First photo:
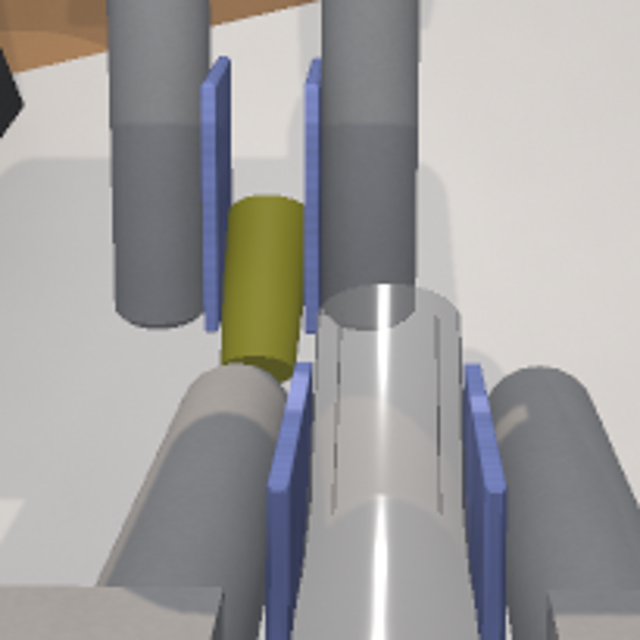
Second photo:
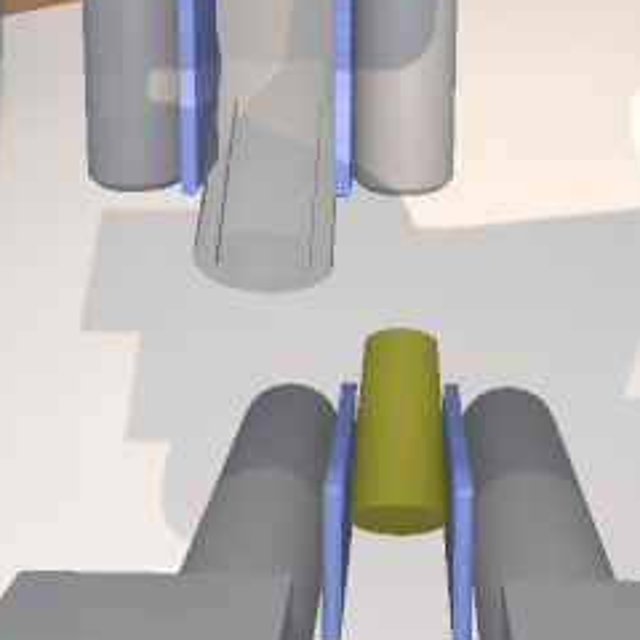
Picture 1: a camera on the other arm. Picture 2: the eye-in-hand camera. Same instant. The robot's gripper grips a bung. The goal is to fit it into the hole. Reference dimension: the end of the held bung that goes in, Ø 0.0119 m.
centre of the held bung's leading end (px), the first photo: [257, 371]
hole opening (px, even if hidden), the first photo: [388, 319]
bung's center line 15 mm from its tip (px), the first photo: [265, 272]
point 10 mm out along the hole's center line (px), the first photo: [389, 250]
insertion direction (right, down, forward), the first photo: [0.00, 0.74, -0.67]
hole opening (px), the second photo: [263, 263]
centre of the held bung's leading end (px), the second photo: [401, 344]
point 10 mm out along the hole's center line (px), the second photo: [256, 336]
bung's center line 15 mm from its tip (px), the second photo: [399, 448]
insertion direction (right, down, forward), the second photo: [0.01, -0.80, 0.60]
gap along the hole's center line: 2.5 mm
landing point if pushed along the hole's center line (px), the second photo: [401, 327]
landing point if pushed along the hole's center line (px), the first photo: [256, 388]

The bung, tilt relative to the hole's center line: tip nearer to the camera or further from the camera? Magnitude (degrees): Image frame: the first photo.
3 degrees further

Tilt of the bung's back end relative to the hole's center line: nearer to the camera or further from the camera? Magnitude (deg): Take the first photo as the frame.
3 degrees nearer

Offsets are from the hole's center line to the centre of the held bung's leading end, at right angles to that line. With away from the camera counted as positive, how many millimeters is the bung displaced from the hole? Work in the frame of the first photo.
21.0 mm

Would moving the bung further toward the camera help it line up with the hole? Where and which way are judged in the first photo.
Yes

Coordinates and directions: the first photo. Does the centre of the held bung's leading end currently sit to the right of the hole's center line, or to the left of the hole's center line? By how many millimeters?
16.9 mm left

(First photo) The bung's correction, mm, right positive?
16.9 mm

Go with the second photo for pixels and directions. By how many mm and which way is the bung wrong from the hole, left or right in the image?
19.3 mm right

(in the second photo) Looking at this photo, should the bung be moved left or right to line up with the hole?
It should be moved left.
